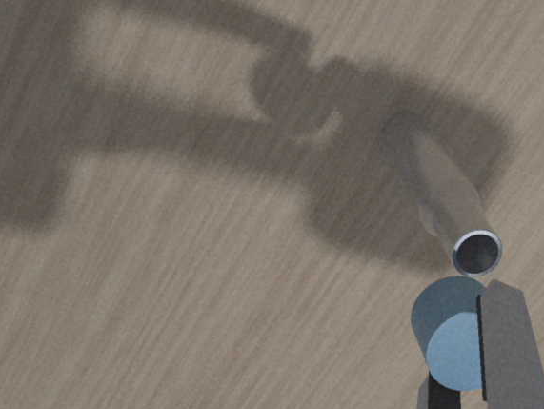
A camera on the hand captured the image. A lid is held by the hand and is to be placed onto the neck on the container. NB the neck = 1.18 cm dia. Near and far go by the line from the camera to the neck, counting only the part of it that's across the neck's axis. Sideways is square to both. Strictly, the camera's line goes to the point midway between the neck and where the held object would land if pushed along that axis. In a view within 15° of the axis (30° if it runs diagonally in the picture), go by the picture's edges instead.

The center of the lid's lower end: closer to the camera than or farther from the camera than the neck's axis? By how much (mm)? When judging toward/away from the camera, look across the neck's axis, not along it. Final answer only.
farther, 3.3 mm
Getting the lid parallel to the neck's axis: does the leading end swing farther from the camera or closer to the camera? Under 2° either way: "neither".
closer
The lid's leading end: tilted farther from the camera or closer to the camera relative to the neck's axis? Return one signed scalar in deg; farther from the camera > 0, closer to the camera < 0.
4
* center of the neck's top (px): [477, 254]
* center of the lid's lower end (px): [452, 314]
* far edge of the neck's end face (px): [487, 274]
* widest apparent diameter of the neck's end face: 54 px
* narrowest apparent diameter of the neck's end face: 46 px
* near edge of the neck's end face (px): [466, 233]
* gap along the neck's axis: 11.0 mm
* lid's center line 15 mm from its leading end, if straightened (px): [471, 355]
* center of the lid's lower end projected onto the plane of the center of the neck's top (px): [440, 288]
